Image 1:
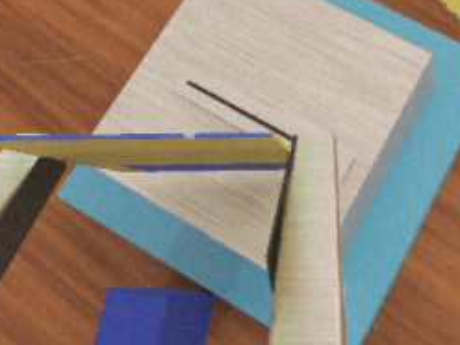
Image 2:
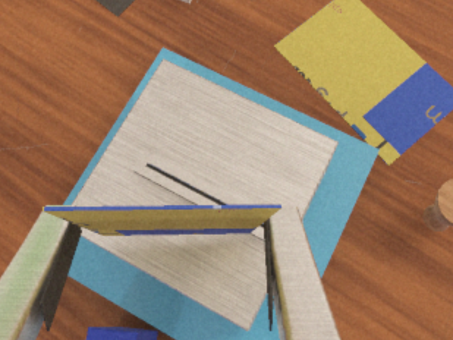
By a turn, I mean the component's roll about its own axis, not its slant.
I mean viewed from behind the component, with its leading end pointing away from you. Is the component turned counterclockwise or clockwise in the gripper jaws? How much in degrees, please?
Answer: counterclockwise, 1°
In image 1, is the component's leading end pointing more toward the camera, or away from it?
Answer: away
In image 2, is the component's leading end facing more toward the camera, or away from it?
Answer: away
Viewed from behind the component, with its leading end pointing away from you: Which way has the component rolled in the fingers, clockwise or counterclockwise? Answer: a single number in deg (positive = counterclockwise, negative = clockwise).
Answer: 1
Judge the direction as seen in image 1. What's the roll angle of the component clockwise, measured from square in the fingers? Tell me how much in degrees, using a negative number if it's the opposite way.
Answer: -1
